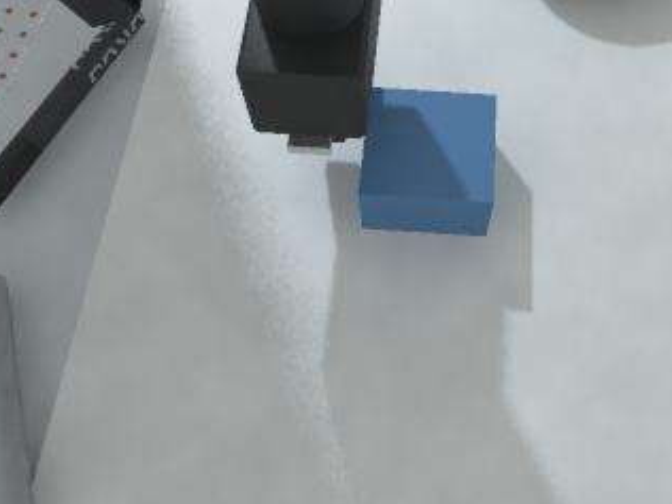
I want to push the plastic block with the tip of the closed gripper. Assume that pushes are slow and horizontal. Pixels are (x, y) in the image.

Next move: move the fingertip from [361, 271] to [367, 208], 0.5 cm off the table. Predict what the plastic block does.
It slides, and turns clockwise by about 25° (seen from above).
